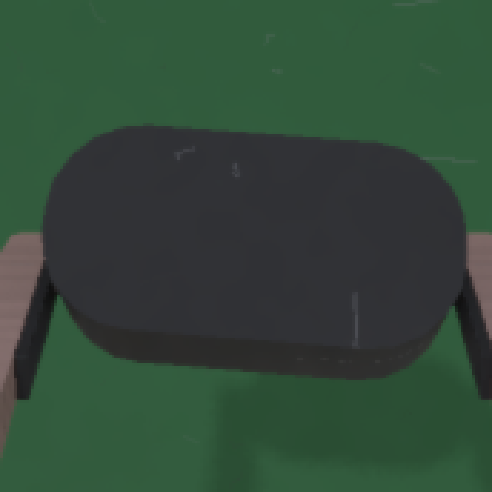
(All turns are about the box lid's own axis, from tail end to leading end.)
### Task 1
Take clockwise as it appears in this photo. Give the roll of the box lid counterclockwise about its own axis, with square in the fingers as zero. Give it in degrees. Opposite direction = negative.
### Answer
-5
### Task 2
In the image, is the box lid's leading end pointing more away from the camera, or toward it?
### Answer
Away
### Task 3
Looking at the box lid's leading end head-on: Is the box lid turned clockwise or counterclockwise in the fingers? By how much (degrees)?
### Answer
Counterclockwise, 5°
